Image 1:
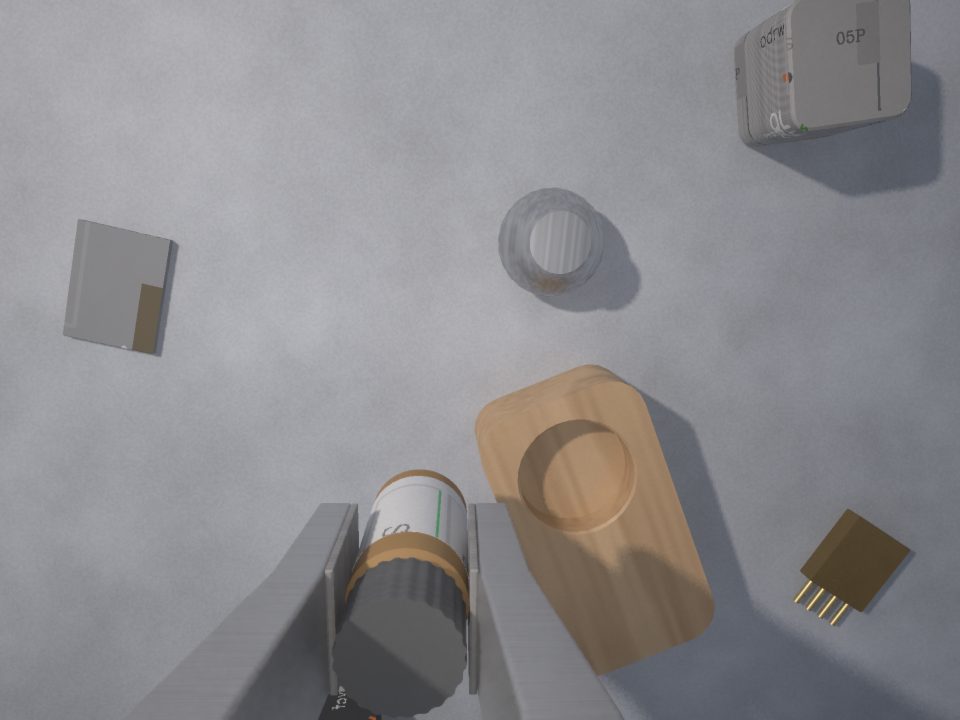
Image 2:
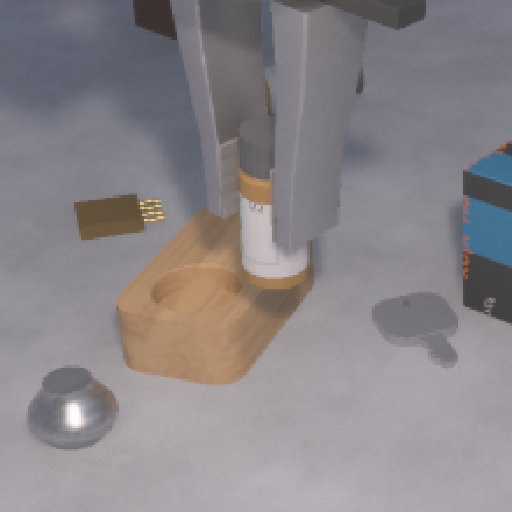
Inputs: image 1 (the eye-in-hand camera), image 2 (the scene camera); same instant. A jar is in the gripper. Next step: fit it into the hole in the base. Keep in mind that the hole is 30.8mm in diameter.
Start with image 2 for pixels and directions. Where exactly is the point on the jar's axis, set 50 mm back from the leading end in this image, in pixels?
(271, 137)
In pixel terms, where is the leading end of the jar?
(275, 276)
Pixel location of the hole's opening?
(196, 287)
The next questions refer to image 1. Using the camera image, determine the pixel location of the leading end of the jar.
(420, 510)
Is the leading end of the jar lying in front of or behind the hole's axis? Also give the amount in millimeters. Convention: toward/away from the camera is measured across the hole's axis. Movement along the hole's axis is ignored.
In front, 12.2 mm
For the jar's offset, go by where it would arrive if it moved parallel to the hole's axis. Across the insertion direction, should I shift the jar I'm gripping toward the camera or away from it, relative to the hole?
I should shift it away from the camera.
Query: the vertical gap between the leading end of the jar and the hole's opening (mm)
20.2 mm
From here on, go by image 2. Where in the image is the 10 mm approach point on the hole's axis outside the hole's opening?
(193, 262)
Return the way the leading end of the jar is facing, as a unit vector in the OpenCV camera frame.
[-0.04, 0.83, 0.56]
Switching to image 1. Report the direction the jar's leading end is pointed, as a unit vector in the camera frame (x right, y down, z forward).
[-0.02, -0.20, 0.98]
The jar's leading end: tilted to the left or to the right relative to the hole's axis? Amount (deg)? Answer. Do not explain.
Right, 3°
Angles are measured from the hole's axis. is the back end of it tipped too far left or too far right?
left
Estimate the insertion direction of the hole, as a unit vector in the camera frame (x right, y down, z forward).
[-0.06, -0.18, 0.98]
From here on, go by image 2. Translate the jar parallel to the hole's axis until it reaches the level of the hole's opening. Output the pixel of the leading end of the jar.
(279, 329)
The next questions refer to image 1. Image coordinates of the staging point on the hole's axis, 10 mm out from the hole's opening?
(586, 492)
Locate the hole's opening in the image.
(577, 478)
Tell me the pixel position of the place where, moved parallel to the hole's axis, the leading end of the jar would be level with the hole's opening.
(421, 478)
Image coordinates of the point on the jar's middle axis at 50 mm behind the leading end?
(400, 649)
